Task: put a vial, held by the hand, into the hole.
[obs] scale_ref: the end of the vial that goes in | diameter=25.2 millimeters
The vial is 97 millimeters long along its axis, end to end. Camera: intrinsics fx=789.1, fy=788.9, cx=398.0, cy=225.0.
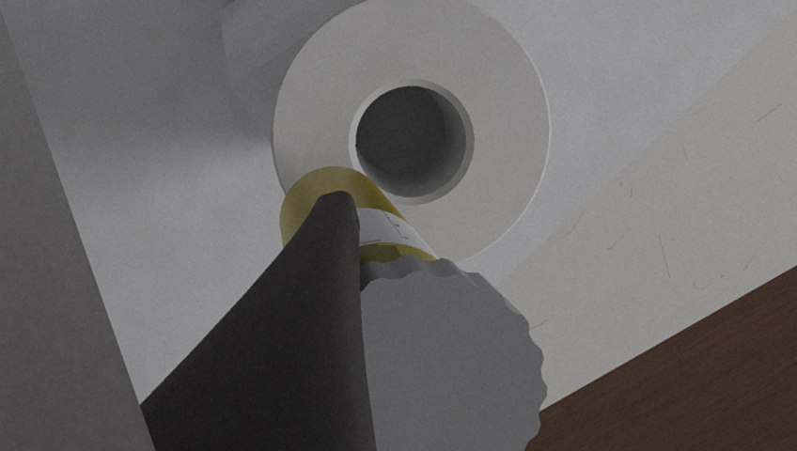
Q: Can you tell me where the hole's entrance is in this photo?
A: (411, 143)
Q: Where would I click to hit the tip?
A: (334, 218)
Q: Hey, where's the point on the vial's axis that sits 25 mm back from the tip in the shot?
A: (346, 245)
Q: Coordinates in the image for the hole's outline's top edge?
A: (411, 86)
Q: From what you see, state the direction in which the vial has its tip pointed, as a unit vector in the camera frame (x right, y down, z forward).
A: [-0.18, -0.23, 0.96]
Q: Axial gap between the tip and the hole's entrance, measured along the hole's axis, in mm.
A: Hard to tell when looking along the axis: roughly 6 to 27 mm. A side view would help.
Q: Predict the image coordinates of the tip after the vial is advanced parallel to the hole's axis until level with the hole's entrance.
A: (334, 209)
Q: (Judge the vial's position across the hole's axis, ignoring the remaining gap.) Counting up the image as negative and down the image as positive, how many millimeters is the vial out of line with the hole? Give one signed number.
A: +16.3 mm
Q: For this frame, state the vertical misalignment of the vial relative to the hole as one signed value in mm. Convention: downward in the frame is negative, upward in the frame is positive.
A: -16.3 mm
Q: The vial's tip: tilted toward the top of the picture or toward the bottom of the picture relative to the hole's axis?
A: up
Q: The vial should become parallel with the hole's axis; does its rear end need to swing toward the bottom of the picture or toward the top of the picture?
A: up
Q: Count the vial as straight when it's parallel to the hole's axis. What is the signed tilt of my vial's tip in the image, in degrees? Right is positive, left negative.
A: -6°
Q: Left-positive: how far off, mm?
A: 19.2 mm
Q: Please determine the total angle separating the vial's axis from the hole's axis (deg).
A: 6
